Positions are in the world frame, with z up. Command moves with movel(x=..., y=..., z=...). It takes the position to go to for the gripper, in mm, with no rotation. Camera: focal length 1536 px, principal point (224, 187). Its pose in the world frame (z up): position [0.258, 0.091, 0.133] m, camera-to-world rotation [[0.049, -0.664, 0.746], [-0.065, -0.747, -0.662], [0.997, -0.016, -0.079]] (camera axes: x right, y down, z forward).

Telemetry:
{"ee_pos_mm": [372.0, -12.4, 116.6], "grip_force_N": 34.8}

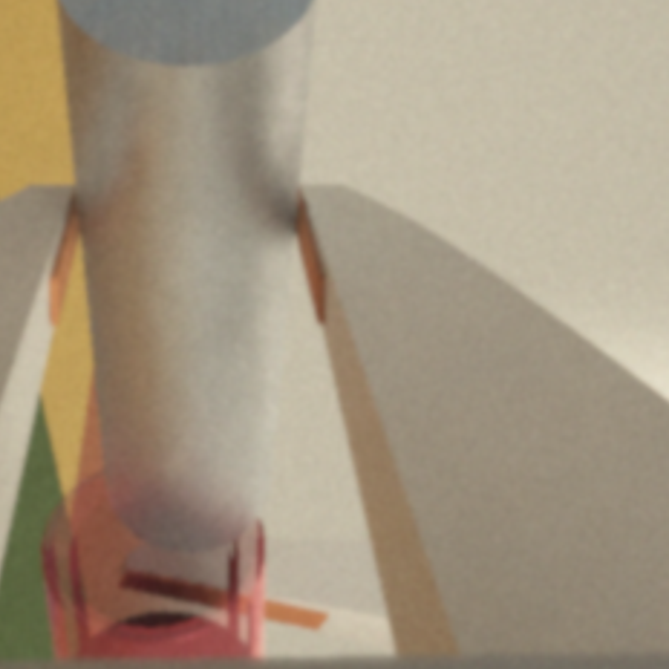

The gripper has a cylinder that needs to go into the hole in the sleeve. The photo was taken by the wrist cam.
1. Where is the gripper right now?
[372.0, -12.4, 116.6]
